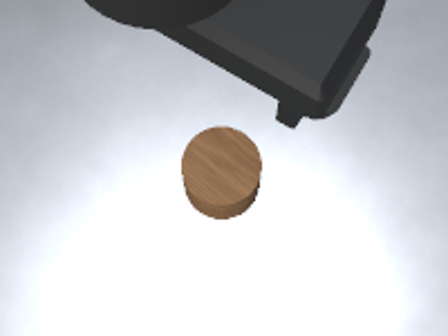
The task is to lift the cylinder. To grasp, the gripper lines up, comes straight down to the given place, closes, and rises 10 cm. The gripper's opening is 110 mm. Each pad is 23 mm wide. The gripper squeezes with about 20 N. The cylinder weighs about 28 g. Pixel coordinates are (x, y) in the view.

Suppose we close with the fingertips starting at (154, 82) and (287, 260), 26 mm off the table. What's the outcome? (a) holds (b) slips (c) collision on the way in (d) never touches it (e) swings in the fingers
a
